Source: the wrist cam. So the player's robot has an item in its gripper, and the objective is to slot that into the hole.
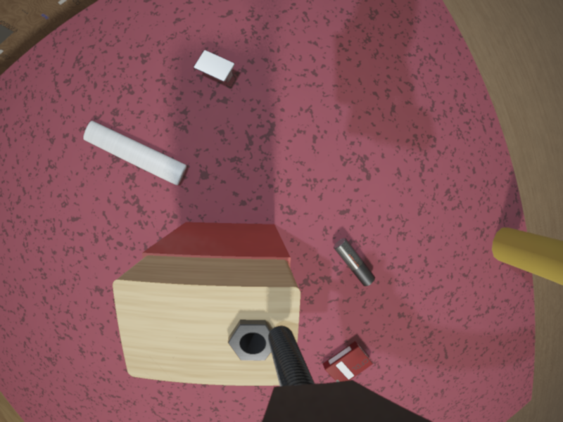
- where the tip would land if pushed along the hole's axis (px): (279, 333)
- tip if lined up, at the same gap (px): (252, 346)
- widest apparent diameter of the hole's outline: 27 px
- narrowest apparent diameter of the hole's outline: 22 px
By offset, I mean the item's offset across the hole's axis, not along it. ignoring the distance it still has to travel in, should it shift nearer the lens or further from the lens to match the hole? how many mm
further from the lens, 3.8 mm
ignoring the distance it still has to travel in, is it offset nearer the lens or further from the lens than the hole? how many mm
nearer the lens, 3.8 mm
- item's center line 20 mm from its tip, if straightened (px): (286, 365)
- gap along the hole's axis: 2.3 mm
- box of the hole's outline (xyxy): [239, 332, 266, 354]
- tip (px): (280, 336)
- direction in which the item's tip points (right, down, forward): [-0.14, -0.04, 0.99]
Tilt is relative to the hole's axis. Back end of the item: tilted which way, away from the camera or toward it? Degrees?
Toward the camera, 4°
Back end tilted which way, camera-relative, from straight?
Toward the camera.
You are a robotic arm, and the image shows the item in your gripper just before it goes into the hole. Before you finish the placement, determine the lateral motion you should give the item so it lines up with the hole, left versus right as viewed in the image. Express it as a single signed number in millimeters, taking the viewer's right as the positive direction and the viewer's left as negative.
-11.0 mm
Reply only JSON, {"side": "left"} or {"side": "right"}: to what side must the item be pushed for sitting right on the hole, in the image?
{"side": "left"}
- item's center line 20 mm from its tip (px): (289, 361)
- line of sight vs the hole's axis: 32 degrees
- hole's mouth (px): (252, 343)
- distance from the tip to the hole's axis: 11.6 mm
